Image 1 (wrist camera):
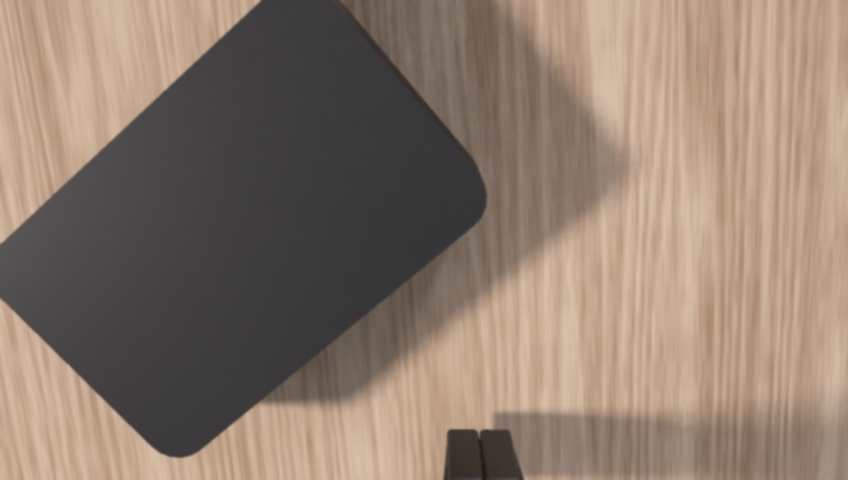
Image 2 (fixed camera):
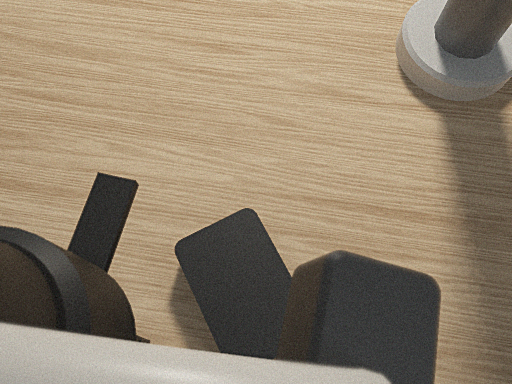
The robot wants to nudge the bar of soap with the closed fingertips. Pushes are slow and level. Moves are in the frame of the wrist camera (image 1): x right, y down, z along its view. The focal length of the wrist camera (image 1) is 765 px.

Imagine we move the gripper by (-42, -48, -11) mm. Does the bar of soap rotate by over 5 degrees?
No.

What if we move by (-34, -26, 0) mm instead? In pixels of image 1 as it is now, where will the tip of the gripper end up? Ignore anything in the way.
(324, 342)
